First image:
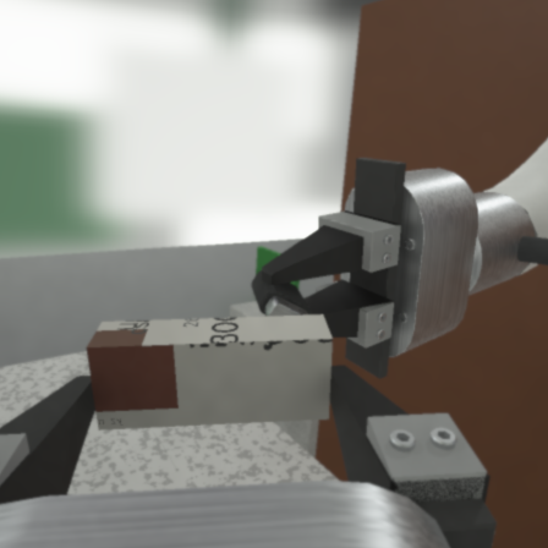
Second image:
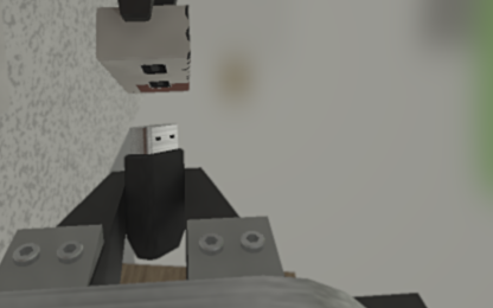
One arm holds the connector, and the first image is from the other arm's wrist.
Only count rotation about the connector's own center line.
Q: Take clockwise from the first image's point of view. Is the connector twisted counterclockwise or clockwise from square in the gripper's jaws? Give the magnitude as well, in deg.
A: 32° clockwise
